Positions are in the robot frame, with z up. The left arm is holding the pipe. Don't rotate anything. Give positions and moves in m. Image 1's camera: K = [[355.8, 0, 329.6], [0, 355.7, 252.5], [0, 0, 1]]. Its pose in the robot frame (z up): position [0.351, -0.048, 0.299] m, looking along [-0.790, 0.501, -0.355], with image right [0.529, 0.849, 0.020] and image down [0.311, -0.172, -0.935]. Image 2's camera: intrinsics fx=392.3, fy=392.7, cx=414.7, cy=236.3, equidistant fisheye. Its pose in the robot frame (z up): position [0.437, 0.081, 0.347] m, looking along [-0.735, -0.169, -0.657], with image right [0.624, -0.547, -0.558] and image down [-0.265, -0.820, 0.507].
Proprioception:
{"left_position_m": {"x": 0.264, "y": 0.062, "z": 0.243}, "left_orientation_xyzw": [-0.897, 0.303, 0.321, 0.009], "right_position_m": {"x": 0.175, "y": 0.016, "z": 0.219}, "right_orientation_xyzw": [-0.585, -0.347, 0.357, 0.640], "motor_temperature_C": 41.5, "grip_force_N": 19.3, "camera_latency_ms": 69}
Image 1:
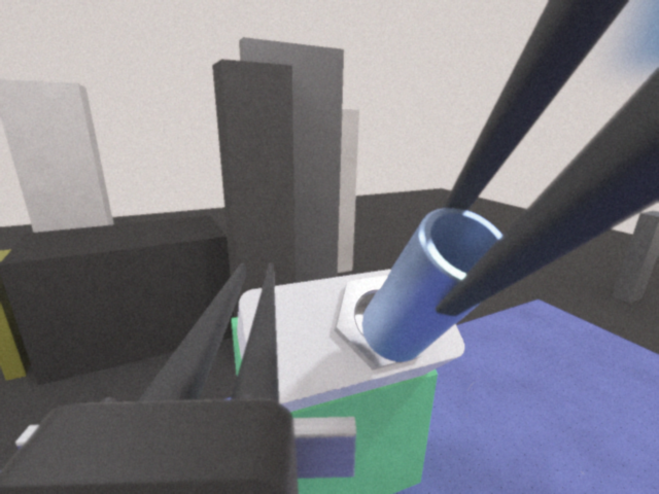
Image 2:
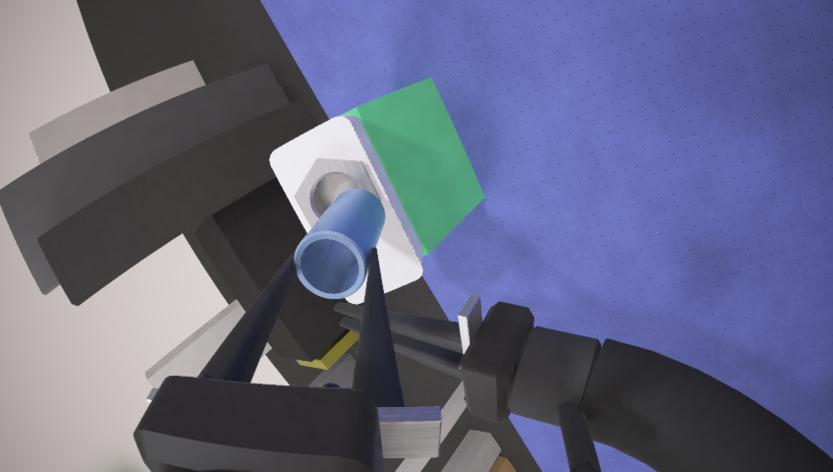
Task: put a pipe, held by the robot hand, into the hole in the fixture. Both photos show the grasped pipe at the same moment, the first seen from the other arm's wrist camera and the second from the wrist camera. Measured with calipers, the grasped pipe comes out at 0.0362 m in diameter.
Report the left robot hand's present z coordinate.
0.243 m

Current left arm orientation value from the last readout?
[-0.897, 0.303, 0.321, 0.009]

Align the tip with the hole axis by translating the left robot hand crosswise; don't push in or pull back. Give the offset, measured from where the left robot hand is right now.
{"x": -0.010, "y": 0.014, "z": 0.010}
